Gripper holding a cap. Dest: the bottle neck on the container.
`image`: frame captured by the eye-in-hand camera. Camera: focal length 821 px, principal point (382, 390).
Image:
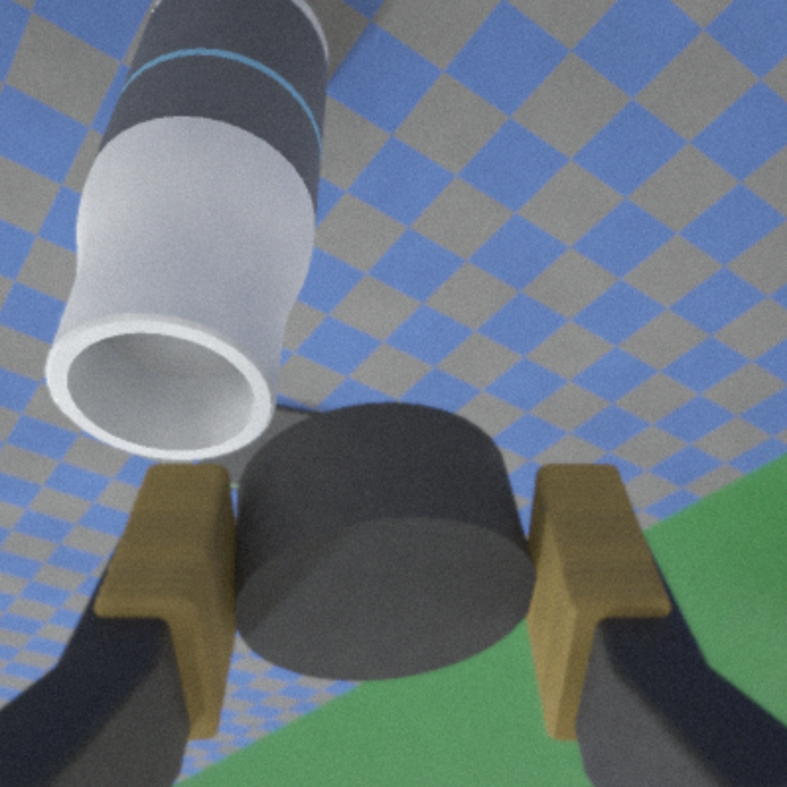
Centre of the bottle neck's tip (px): (162, 396)
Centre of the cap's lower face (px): (373, 494)
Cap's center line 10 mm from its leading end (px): (383, 571)
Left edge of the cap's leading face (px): (236, 491)
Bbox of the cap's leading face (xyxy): [237, 400, 505, 570]
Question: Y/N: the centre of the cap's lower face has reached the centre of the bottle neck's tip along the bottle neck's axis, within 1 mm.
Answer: No
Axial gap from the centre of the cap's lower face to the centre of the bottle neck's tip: 9.5 mm
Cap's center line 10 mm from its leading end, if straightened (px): (372, 576)
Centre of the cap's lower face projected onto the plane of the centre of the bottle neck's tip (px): (373, 427)
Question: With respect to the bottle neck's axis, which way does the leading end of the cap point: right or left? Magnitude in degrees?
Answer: 5° left
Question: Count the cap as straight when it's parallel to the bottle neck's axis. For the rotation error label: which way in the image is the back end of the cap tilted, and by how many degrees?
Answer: Right, 5°
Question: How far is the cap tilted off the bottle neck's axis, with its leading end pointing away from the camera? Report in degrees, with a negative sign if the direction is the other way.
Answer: 6
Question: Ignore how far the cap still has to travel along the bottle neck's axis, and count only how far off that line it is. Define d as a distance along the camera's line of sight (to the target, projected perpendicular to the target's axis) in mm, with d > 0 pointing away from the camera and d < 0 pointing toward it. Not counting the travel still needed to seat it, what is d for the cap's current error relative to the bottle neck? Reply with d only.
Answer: 1.5
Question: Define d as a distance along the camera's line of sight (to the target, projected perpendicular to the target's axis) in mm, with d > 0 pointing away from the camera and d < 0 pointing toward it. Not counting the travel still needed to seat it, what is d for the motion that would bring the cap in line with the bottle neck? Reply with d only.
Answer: -1.5
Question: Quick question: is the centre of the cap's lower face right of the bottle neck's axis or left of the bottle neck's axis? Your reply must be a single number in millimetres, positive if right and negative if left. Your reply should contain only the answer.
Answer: 24.6
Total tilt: 8°
